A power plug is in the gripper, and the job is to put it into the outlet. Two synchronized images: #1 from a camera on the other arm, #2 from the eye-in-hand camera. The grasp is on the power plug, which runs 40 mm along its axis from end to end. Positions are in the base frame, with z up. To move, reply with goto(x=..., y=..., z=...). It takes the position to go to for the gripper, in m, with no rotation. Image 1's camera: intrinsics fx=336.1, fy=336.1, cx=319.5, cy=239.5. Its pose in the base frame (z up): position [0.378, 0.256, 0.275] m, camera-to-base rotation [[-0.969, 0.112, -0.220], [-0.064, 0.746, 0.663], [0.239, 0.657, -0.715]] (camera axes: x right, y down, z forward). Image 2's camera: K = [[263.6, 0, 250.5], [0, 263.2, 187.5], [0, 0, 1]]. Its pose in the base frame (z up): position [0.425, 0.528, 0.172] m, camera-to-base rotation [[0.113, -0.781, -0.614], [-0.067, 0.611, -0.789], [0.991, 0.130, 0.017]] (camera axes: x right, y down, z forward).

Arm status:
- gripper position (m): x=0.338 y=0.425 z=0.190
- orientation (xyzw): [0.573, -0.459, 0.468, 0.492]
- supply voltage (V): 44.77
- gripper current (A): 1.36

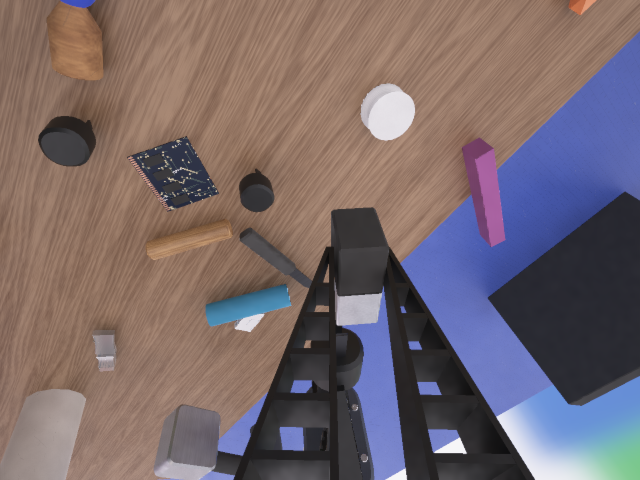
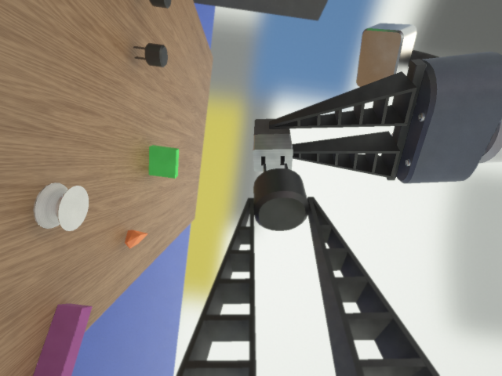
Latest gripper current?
1.36 A
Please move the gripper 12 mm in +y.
goto(x=0.338, y=0.437, z=0.190)
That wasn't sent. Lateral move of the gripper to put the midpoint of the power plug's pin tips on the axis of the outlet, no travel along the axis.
goto(x=0.332, y=0.425, z=0.190)
